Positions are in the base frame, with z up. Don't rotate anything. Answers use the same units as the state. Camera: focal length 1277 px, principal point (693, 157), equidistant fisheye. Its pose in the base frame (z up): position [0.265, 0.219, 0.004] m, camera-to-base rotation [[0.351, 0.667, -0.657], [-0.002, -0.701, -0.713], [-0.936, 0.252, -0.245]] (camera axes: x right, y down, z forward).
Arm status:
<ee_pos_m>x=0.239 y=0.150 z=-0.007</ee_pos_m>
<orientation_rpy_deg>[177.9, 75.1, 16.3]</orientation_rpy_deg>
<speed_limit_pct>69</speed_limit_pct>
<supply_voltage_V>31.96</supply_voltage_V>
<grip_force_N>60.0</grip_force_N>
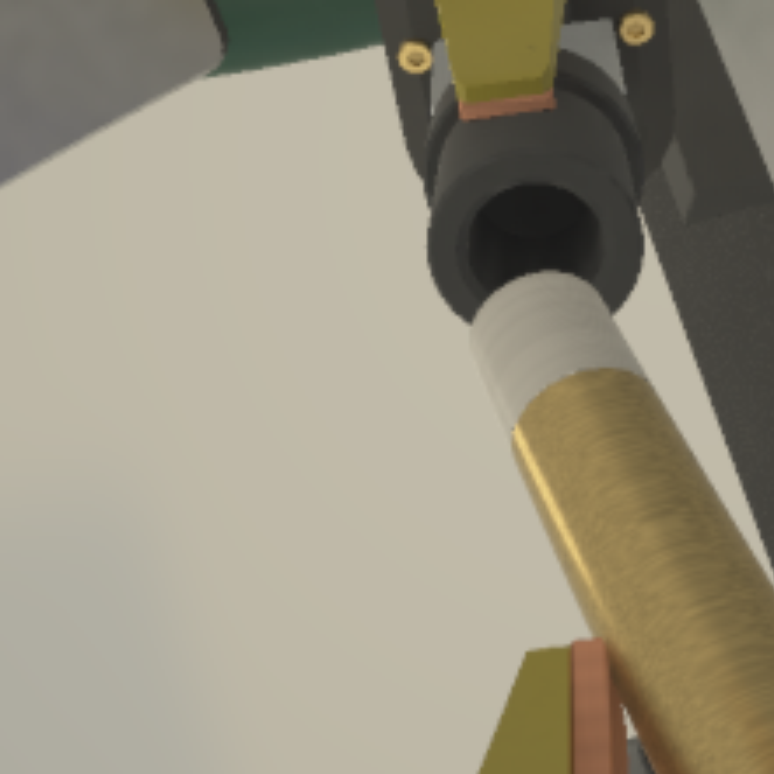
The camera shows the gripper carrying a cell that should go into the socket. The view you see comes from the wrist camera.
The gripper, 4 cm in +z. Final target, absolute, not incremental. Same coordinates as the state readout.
x=0.239 y=0.150 z=0.033
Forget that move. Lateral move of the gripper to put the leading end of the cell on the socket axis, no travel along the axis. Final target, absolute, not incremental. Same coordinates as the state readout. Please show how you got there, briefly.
Now at x=0.239 y=0.150 z=-0.007
Move by x=-0.001 y=0.002 z=0.000
x: 0.239 - 0.001 = 0.238
y: 0.150 + 0.002 = 0.152
z: -0.007 + 0.000 = -0.007
Final answer: x=0.238 y=0.152 z=-0.007
